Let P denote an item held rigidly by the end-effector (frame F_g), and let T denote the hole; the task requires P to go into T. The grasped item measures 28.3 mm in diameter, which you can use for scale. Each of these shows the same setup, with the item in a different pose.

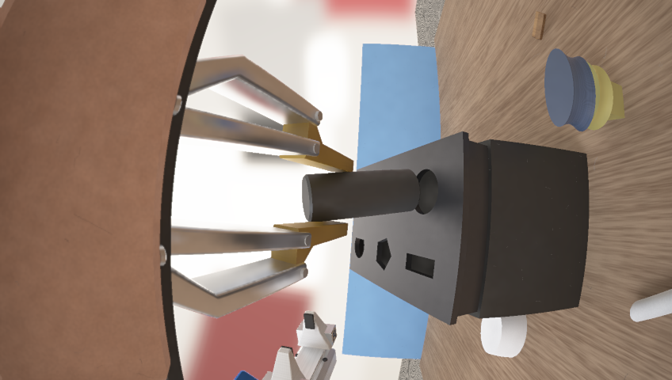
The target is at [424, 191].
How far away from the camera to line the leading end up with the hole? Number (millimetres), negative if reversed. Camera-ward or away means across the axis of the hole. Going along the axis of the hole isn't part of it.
-7.2
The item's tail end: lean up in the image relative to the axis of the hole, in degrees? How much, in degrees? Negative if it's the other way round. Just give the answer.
-10
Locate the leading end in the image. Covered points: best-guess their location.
[409, 189]
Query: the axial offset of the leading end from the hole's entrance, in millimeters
7.0

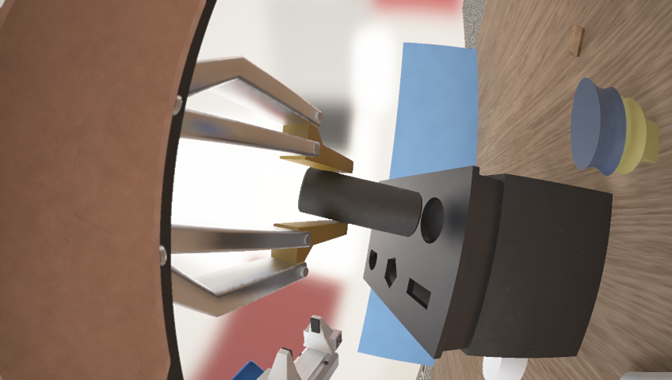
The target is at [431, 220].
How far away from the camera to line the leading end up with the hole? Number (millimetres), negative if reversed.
1.5
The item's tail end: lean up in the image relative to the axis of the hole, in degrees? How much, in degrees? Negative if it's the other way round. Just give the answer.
4
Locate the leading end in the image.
[414, 215]
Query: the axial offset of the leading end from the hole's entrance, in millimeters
13.2

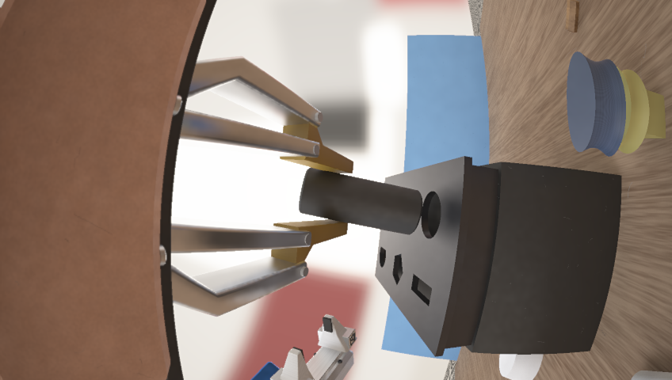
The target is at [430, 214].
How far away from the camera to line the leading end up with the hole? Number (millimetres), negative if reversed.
-2.3
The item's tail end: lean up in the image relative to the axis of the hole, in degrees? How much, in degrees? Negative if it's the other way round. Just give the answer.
7
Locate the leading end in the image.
[414, 212]
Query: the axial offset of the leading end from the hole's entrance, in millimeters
9.9

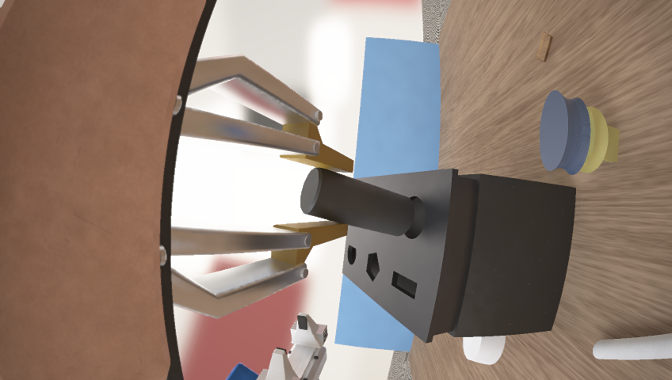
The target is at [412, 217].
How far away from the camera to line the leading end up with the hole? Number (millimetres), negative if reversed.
-3.2
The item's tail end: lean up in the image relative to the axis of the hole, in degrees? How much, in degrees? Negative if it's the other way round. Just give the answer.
9
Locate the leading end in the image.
[401, 216]
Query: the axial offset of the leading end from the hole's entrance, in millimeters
7.1

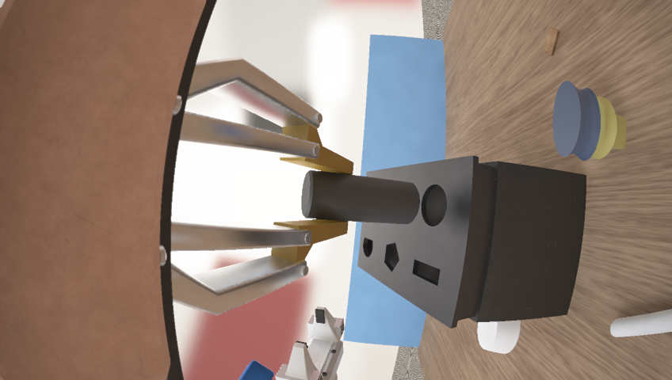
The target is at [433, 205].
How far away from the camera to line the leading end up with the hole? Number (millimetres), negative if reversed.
0.0
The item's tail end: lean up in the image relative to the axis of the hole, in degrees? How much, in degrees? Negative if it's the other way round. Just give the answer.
0
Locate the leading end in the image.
[408, 203]
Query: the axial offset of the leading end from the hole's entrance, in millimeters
21.0

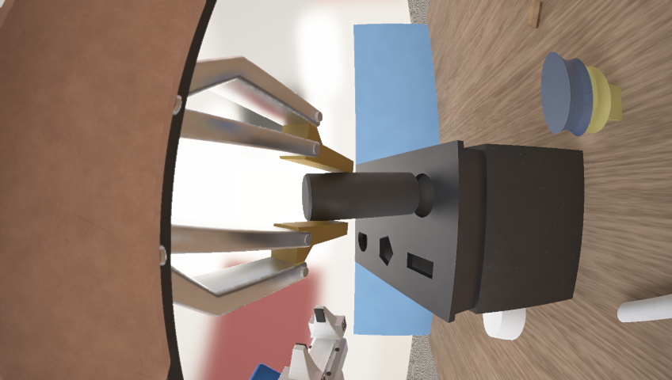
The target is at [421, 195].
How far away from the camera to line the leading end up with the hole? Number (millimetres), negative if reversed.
-1.5
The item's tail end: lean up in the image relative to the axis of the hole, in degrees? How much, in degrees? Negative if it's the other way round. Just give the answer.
-2
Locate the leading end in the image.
[409, 193]
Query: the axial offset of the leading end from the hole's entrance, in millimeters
8.5

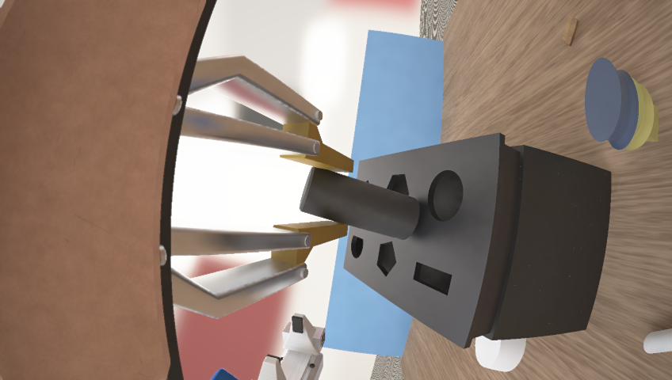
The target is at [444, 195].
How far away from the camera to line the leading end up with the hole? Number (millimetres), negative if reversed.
-26.2
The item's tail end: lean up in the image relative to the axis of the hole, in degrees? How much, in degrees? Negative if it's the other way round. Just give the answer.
8
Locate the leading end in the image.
[409, 219]
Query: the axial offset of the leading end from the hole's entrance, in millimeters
3.1

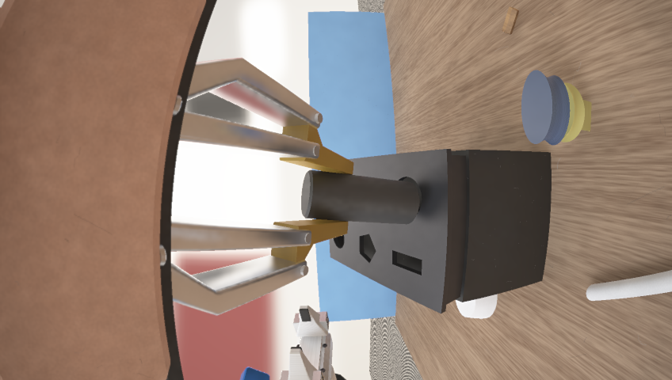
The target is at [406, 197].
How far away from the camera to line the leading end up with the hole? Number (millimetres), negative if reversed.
8.9
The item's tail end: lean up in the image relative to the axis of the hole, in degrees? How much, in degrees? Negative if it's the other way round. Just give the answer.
10
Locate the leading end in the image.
[408, 203]
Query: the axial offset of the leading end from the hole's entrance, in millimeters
6.9
